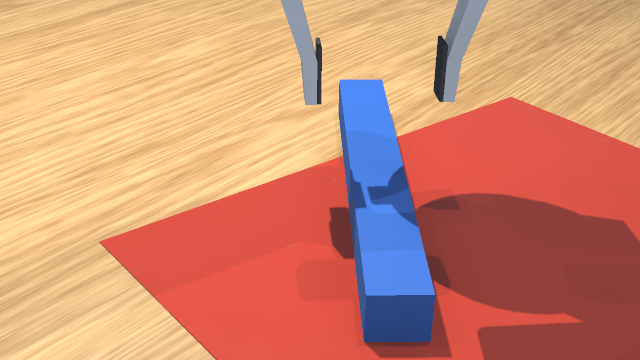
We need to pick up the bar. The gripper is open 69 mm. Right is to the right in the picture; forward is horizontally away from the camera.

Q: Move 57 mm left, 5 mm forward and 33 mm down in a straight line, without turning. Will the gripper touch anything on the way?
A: No
